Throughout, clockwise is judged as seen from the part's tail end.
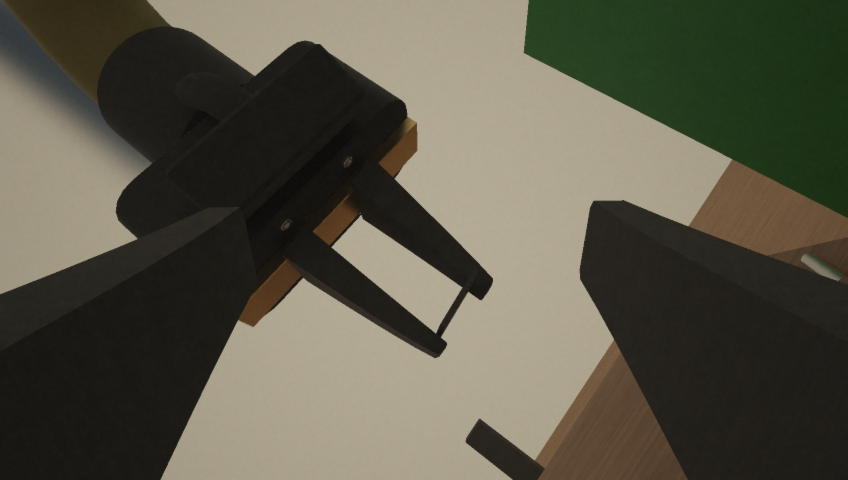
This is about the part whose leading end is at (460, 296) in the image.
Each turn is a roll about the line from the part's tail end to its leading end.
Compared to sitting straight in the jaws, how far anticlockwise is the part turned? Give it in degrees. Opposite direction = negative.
-6
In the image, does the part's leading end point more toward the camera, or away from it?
toward
